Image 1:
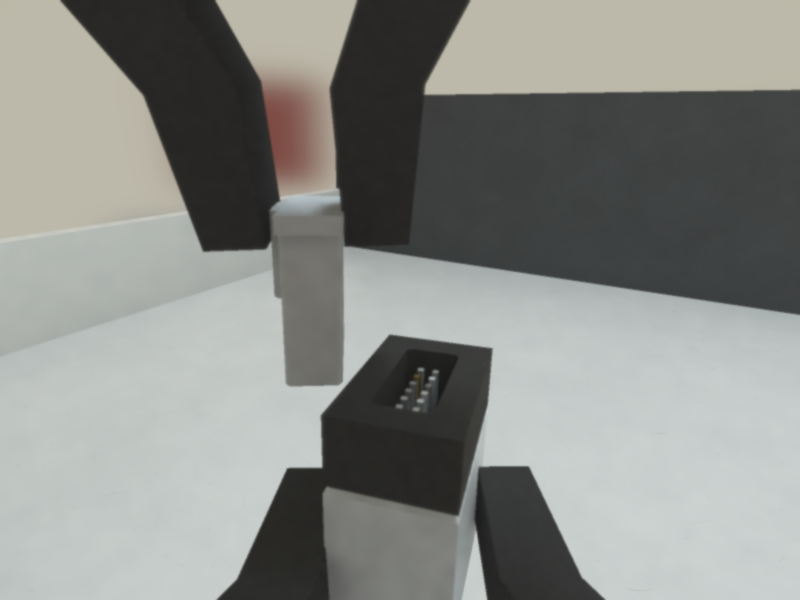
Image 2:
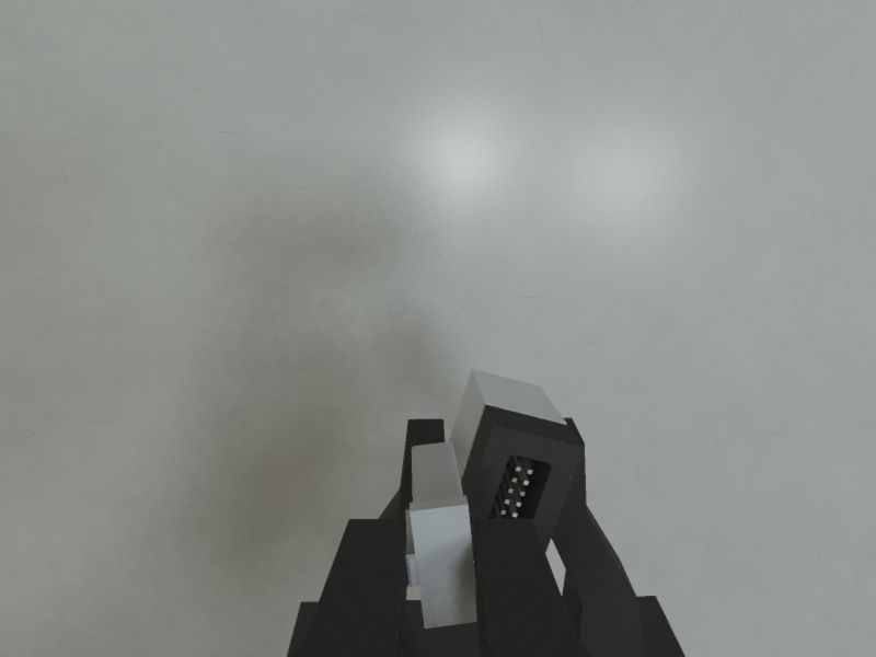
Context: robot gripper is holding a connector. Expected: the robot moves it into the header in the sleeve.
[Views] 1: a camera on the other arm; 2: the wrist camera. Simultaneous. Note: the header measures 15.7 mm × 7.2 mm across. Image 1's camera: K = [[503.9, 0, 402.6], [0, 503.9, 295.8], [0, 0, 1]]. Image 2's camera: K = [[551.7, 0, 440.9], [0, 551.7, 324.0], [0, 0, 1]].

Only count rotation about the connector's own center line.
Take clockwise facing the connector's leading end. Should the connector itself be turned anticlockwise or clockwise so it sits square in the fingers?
Anticlockwise

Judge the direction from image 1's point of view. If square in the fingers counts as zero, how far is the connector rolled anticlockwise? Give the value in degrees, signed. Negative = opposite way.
5.5

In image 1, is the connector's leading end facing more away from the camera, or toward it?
Away

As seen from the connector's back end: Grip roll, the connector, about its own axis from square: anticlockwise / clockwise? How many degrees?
Anticlockwise, 5.5 degrees
